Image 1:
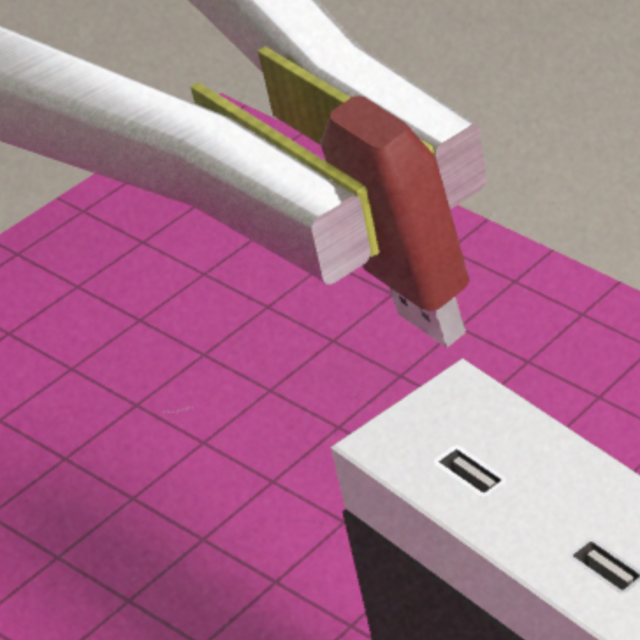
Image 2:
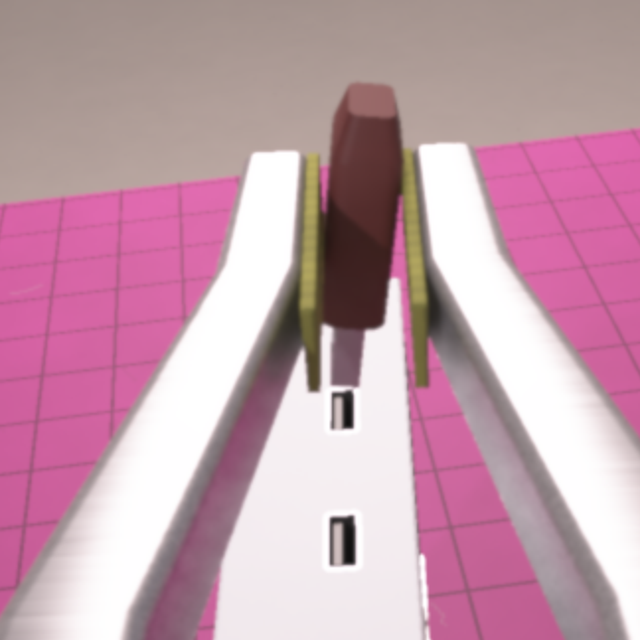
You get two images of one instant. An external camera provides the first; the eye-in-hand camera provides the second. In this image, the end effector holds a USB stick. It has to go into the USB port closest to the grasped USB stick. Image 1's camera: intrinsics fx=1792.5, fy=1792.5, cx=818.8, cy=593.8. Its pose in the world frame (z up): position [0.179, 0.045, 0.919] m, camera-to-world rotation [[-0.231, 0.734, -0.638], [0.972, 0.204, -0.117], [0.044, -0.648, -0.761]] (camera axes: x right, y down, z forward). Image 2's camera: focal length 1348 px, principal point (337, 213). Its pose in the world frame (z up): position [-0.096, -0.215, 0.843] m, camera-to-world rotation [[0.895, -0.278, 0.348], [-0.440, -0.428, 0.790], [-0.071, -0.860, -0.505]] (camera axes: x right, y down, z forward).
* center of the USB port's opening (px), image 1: (470, 471)
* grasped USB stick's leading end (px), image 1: (431, 323)
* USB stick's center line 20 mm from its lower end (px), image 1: (405, 239)
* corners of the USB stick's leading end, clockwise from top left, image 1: (397, 314), (416, 298), (466, 332), (446, 349)
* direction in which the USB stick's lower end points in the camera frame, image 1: [0.02, 0.53, 0.85]
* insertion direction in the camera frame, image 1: [-0.04, 0.65, 0.76]
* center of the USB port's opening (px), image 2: (342, 540)
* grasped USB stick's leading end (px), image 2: (344, 366)
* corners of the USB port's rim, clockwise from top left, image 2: (328, 515), (356, 513), (357, 566), (327, 568)
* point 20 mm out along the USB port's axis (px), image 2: (334, 448)
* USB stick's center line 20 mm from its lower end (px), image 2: (356, 253)
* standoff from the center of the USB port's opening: 0.0367 m
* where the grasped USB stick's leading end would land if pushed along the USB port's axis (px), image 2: (359, 542)
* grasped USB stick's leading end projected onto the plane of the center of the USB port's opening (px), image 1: (455, 477)
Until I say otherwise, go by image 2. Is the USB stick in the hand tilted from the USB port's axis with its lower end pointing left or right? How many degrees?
9 degrees left
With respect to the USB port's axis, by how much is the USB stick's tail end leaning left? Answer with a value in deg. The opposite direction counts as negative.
-9
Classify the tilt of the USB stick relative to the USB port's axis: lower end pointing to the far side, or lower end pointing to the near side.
near side
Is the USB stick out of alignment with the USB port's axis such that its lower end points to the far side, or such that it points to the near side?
near side
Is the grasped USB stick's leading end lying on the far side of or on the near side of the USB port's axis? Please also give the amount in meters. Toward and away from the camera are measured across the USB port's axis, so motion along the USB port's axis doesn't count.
0.0009 m to the near side
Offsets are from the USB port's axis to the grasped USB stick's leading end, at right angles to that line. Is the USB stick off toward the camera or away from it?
toward
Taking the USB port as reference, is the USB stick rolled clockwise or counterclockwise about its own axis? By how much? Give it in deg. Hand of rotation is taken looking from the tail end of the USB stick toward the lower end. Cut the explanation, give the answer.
0 degrees
